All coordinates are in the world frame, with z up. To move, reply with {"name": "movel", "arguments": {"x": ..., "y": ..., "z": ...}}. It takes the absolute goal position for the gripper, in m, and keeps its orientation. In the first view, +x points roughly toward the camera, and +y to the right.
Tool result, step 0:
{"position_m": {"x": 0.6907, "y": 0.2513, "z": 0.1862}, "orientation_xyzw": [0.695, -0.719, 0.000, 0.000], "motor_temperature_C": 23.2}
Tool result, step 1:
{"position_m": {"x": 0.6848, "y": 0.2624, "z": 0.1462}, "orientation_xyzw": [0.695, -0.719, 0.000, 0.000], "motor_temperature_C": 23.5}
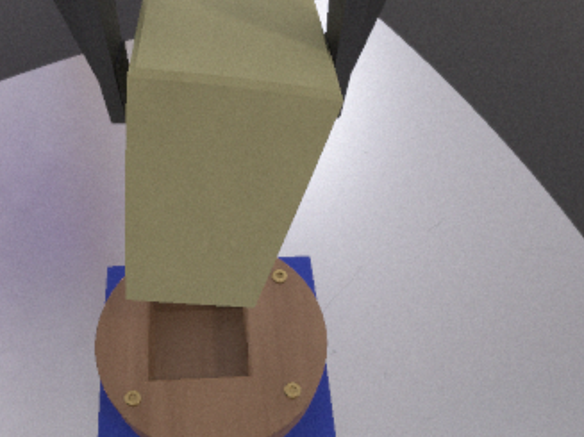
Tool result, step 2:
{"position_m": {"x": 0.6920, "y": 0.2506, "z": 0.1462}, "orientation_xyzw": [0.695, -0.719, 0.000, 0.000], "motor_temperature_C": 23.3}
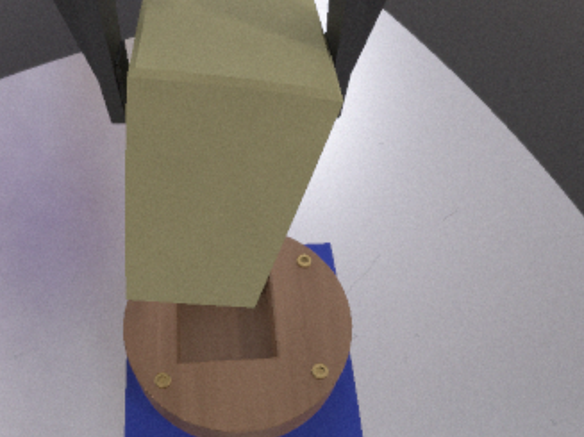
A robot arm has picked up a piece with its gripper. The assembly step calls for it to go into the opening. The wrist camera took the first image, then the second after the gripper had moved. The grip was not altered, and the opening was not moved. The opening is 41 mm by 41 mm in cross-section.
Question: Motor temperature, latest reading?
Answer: 23.3 C

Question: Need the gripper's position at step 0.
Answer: {"x": 0.6907, "y": 0.2513, "z": 0.1862}
